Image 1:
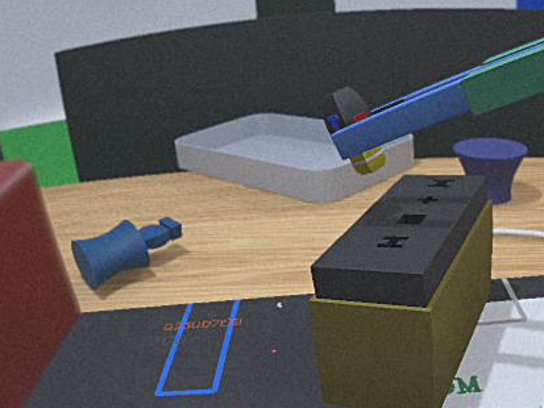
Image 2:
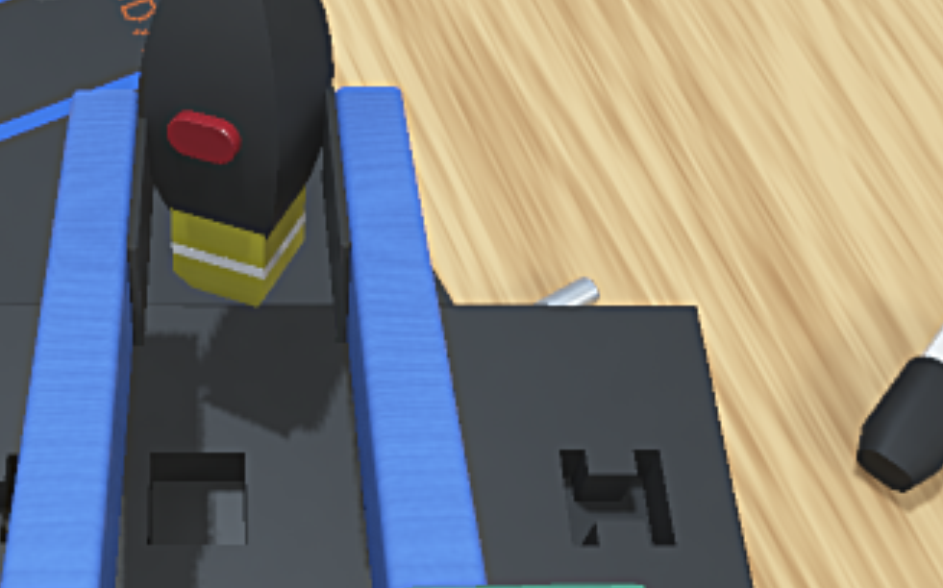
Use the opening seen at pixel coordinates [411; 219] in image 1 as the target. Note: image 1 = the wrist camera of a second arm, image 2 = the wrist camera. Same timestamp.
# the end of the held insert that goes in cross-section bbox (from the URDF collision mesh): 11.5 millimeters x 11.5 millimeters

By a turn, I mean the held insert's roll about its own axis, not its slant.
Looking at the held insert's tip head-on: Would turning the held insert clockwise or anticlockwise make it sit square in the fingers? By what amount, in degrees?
Clockwise, 26°
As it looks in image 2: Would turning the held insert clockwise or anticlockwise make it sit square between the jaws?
Anticlockwise
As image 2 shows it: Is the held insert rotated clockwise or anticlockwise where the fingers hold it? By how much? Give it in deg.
Clockwise, 26°
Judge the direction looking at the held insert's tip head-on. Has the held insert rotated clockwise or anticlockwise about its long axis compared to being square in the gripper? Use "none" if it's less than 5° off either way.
Anticlockwise
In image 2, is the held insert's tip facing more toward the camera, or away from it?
Away
